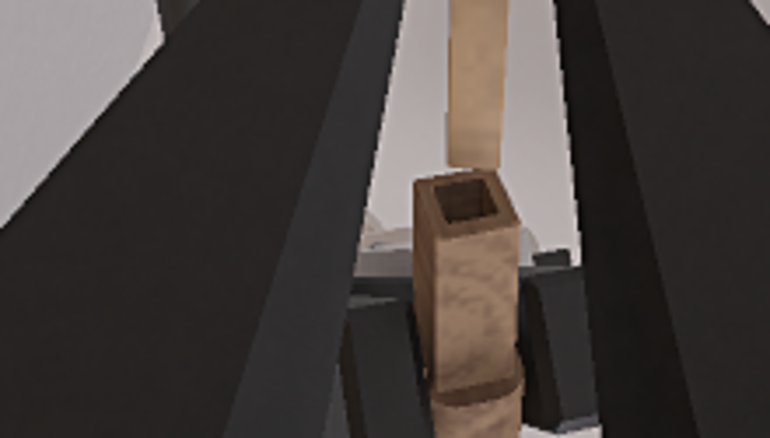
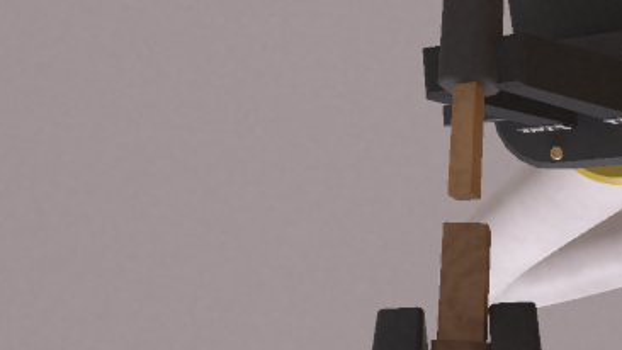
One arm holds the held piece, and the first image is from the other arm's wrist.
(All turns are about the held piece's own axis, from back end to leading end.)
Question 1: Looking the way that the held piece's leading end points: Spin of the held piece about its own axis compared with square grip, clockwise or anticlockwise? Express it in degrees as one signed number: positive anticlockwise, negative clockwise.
3
